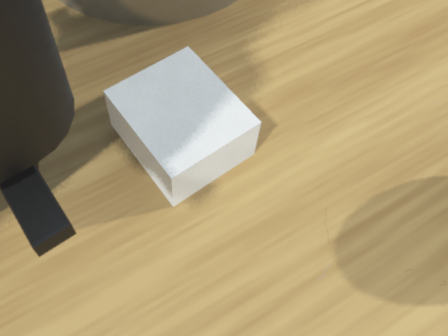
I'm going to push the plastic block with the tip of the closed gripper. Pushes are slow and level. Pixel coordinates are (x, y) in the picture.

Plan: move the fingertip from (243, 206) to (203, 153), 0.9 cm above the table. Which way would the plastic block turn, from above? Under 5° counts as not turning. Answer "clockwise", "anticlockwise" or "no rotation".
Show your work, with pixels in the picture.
In the picture, it goes mostly up.
The center of mass is at (181, 123).
The push's line passes through the center of mass.
Pushing up, through the center of mass, slides it with almost no turn.
Answer: no rotation
